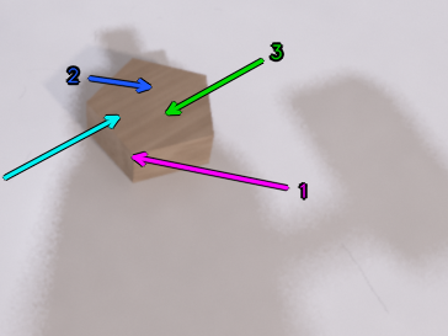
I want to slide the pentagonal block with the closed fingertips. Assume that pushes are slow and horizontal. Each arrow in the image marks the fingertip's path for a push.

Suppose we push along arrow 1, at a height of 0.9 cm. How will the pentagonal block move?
It slides, and turns clockwise by about 20° (seen from above).

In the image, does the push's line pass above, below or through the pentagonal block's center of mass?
Below it

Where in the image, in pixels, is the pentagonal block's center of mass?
(153, 117)

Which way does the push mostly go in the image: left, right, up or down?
left
